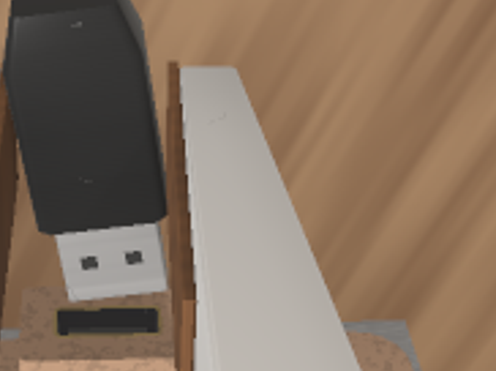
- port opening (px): [107, 321]
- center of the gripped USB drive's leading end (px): [118, 285]
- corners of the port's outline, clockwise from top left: [57, 309], [157, 307], [159, 333], [57, 335]
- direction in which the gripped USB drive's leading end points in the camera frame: [0.15, 0.83, 0.53]
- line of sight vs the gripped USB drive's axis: 51 deg
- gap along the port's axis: 4.0 mm
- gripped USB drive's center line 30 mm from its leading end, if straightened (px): [118, 69]
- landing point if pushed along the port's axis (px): [118, 311]

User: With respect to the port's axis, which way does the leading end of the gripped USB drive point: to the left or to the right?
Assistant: right

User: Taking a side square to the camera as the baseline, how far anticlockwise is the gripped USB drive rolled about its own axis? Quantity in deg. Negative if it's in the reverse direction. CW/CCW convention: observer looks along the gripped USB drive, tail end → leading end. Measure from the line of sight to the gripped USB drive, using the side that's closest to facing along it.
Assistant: -7

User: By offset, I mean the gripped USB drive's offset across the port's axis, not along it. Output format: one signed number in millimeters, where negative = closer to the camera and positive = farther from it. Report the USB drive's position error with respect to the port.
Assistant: 1.9

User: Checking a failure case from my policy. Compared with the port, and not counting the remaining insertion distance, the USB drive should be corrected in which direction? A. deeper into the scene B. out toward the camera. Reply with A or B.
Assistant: B

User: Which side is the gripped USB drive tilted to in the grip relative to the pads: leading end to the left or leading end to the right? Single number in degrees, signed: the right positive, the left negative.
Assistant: 8
